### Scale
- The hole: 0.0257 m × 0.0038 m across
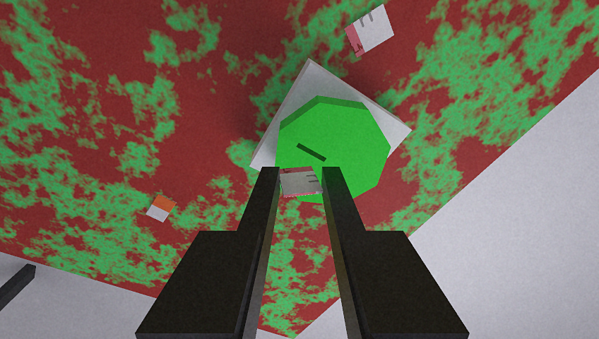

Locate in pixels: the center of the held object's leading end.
[294, 168]
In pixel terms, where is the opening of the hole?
[311, 152]
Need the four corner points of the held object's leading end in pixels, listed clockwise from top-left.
[277, 168], [311, 165], [311, 168], [277, 171]
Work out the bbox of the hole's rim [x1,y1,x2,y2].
[296, 142, 326, 162]
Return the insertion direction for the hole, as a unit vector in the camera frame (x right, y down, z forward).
[-0.02, -0.49, 0.87]
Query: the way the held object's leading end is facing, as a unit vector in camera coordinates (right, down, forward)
[-0.19, -0.46, 0.87]
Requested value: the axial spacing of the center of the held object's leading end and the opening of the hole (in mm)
19.7 mm
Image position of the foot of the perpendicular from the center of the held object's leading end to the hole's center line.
[313, 165]
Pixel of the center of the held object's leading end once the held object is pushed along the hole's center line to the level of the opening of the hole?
[294, 155]
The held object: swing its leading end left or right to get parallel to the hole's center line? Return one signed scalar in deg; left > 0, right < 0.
-10
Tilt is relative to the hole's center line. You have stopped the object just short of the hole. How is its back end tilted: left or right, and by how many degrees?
Right, 10°
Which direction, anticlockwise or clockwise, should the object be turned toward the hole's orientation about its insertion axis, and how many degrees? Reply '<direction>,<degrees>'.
clockwise,32
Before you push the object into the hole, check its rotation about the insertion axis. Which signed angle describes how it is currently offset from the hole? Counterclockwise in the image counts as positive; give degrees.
+32°
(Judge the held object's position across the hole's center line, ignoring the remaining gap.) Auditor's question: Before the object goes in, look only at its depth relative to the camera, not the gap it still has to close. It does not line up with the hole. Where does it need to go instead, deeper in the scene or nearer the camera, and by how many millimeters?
Nearer the camera, 1.8 mm
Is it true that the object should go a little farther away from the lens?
No
